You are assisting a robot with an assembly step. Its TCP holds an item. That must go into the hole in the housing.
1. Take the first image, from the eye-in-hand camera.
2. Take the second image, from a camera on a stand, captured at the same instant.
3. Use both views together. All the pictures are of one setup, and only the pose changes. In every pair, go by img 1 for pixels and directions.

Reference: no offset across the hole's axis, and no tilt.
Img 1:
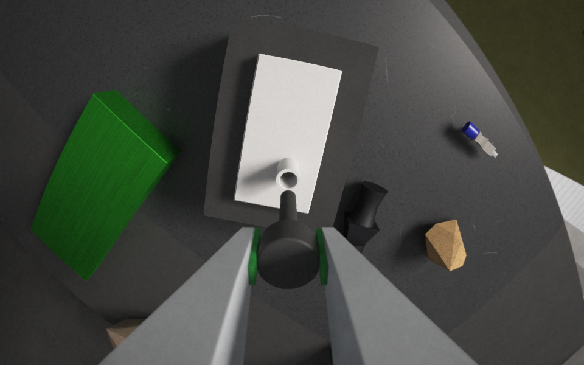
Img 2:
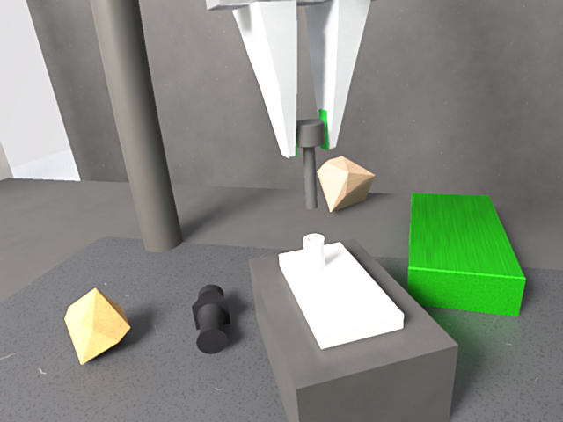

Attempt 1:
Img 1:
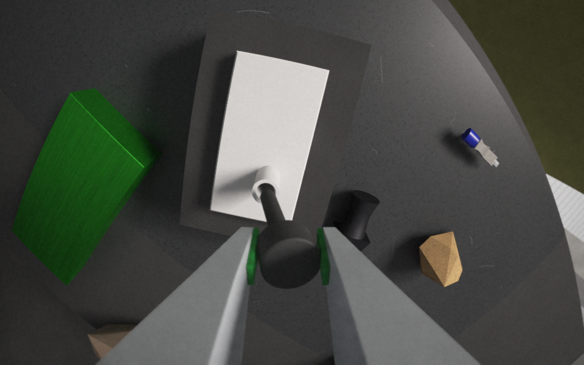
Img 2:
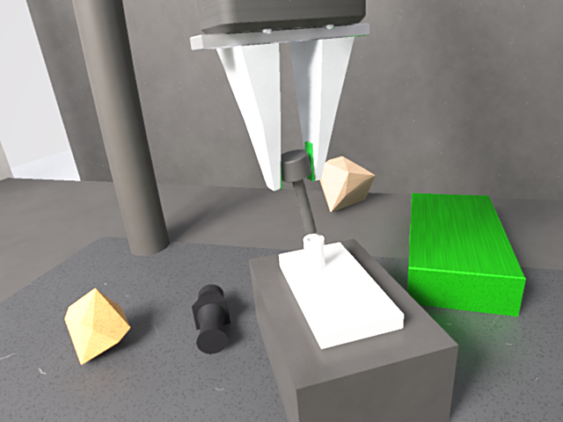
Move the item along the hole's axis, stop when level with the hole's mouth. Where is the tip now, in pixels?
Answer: [268, 192]
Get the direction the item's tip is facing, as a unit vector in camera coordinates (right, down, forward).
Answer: [-0.20, -0.35, 0.91]

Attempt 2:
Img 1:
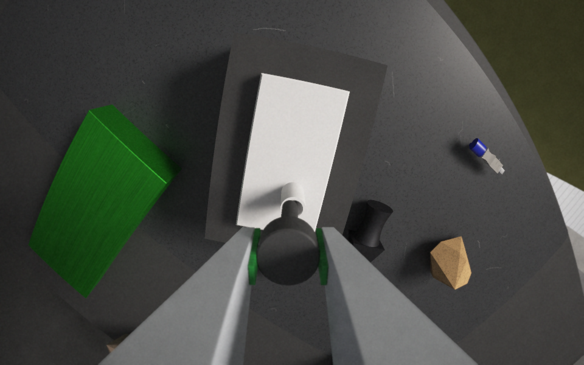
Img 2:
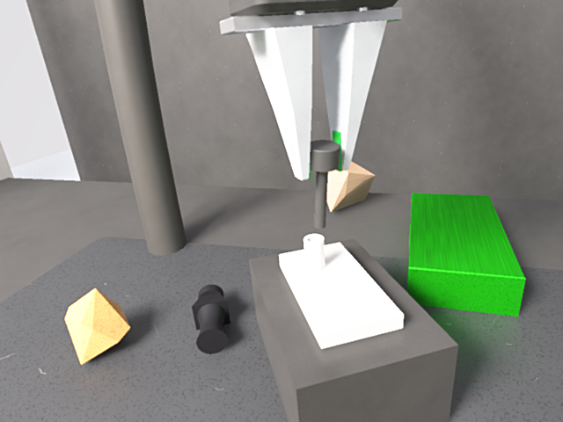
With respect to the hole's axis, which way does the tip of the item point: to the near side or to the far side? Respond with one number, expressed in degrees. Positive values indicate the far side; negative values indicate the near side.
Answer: 7.3
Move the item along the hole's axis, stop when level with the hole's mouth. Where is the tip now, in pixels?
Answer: [289, 198]
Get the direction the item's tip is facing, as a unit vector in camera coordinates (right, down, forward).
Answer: [0.00, -0.21, 0.98]
